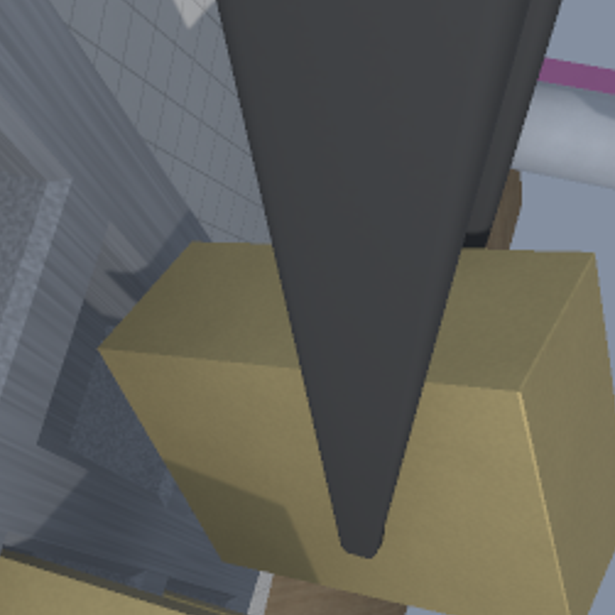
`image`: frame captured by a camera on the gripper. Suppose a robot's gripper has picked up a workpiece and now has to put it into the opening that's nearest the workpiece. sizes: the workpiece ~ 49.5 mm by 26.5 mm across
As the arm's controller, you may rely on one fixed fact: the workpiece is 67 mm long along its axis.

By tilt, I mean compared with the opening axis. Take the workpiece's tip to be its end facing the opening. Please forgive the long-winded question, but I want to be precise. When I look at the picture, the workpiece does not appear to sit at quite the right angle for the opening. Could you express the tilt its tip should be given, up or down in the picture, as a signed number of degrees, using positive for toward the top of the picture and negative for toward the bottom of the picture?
+5.7°
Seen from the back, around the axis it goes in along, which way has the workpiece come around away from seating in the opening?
Clockwise
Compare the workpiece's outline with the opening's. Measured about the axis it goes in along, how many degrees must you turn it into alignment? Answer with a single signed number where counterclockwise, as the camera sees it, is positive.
+29.3 degrees
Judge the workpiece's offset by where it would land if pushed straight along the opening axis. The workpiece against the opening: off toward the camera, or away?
away
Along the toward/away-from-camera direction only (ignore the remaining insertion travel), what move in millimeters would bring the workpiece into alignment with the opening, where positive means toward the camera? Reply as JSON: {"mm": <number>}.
{"mm": 3.0}
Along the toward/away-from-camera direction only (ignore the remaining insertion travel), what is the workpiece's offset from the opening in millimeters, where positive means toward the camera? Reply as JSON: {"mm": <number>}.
{"mm": -3.0}
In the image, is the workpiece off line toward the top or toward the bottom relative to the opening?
Toward the bottom
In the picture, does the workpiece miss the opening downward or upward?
It misses downward in the picture.
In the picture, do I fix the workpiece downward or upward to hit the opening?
Fix it upward in the picture.
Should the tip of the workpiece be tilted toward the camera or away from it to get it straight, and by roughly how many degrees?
Toward the camera, 19.6°
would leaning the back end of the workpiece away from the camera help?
yes
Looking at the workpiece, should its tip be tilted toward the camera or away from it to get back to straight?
toward
